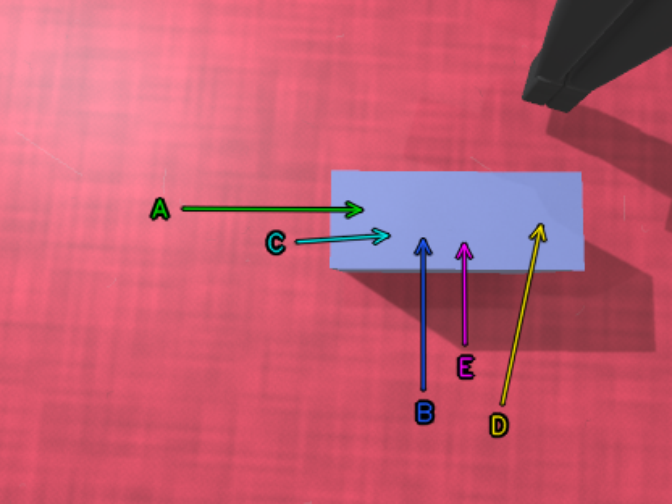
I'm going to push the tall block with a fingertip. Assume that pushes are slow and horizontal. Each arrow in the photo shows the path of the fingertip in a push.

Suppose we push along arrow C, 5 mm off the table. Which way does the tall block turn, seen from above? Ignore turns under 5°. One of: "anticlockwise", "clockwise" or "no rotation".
no rotation
